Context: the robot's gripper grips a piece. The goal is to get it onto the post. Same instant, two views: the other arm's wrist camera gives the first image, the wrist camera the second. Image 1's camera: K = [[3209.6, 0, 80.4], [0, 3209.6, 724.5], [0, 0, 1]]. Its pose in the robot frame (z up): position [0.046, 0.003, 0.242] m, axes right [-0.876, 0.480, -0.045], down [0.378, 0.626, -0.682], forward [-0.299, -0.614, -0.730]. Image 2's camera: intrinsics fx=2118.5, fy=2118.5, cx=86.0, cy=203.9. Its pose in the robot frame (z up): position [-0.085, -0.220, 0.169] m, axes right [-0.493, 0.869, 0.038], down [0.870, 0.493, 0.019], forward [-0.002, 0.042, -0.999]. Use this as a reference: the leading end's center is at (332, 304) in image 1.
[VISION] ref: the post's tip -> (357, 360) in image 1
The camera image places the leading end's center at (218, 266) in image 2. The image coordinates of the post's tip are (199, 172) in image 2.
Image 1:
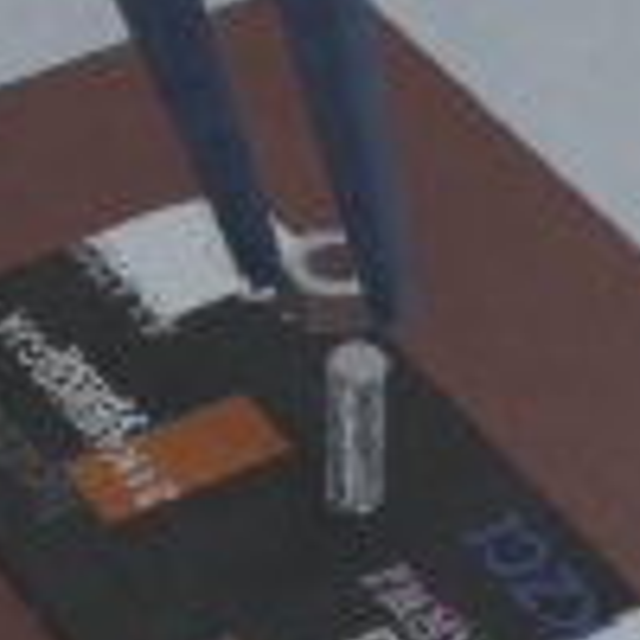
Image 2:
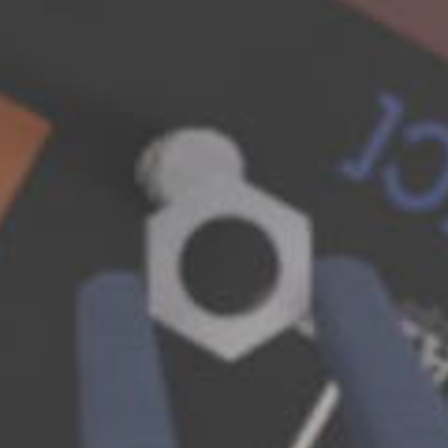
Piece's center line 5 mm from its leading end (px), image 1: (335, 263)
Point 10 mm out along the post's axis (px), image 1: (358, 283)
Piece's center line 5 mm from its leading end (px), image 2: (229, 266)
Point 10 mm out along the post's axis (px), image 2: (214, 173)
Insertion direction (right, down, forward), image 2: [-0.04, -0.02, 1.00]
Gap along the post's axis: 11.6 mm
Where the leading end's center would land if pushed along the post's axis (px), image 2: (201, 258)
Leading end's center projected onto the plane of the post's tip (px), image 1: (330, 393)
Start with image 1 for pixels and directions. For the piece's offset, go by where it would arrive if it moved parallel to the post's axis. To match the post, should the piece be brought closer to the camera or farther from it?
Farther
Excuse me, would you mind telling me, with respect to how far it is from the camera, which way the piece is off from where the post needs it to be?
Too near the camera
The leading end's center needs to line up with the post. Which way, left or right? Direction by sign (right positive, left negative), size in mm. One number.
2.6
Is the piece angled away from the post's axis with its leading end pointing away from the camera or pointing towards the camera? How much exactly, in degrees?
Towards, 2°
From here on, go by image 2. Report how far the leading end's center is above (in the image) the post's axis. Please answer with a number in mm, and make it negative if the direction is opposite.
-5.8
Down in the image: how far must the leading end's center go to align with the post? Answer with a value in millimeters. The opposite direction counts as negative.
-5.8
